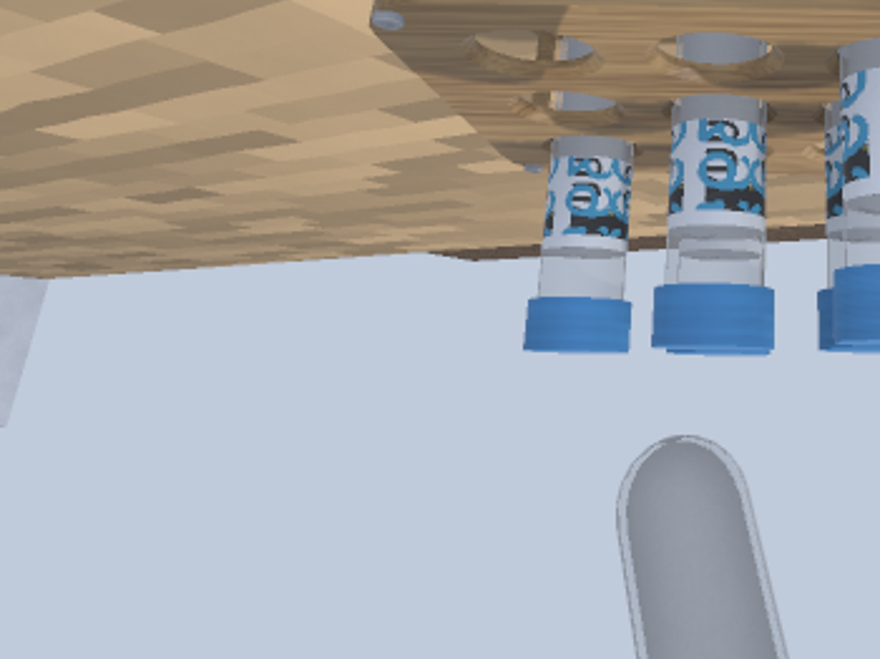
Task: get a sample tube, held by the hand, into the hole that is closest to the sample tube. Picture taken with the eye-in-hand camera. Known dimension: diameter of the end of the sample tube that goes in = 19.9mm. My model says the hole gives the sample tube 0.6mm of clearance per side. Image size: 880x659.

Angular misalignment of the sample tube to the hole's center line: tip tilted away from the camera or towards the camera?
away

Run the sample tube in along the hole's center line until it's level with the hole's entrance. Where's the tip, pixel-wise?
[686, 59]

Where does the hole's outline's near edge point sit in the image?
[716, 37]

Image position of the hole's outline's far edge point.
[713, 78]

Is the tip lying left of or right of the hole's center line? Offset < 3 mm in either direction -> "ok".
left

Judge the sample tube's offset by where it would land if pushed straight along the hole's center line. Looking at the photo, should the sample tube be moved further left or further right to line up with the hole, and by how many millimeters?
Further right, 5.0 mm

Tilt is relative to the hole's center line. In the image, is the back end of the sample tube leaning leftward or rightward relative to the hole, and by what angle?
Rightward, 14°

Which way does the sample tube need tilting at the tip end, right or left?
Right

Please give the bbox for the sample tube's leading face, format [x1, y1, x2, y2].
[657, 434, 682, 444]

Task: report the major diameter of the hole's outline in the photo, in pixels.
118

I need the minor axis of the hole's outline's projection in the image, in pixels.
41

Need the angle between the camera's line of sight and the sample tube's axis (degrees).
77

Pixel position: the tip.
[670, 439]

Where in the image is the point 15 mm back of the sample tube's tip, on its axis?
[691, 547]
